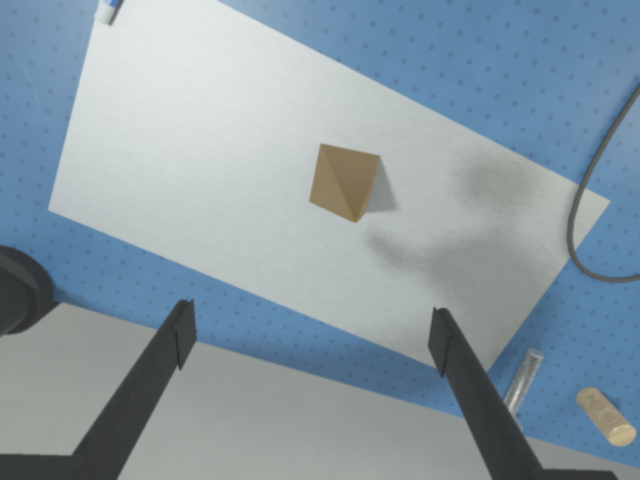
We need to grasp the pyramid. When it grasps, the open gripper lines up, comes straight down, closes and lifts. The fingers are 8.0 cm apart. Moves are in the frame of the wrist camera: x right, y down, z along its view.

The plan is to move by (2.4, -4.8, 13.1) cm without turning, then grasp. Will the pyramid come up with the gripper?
Yes.

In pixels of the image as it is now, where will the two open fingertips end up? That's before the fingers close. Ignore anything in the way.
(292, 208) and (412, 213)

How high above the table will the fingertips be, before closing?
10.8 cm

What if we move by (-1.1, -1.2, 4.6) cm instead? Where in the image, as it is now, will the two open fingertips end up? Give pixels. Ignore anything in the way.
(202, 272) and (378, 278)

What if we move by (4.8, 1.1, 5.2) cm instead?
(332, 322) and (502, 327)

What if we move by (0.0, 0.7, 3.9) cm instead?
(223, 316) and (405, 322)

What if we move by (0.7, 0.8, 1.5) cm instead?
(225, 332) and (437, 339)

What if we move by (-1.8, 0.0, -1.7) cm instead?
(115, 330) and (384, 339)

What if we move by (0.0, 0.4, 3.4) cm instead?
(219, 313) and (408, 319)

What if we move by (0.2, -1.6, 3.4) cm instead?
(225, 266) and (413, 272)
